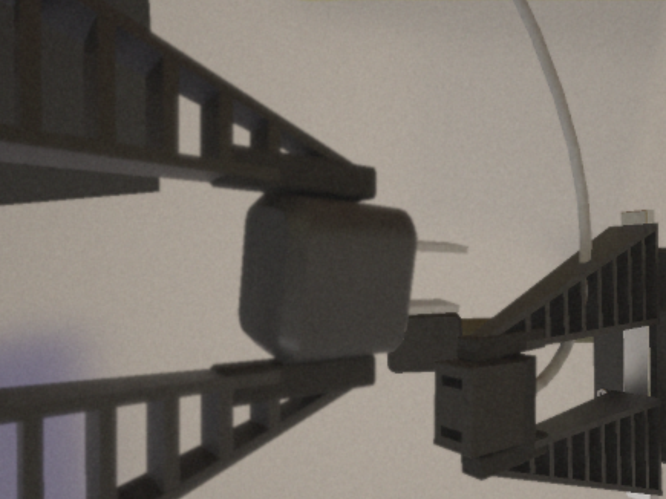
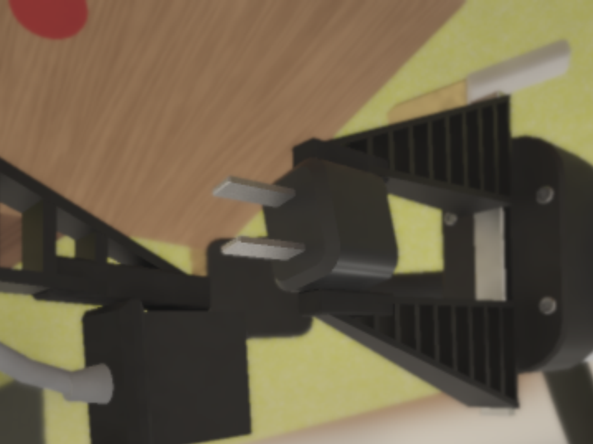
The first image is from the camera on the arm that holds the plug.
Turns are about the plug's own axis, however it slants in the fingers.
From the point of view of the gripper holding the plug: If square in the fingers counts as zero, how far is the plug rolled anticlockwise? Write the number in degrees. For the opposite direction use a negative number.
-11

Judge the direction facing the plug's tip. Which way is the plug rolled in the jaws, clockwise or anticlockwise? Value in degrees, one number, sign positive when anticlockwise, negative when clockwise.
11

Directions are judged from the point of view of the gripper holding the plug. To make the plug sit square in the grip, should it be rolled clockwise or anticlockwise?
anticlockwise
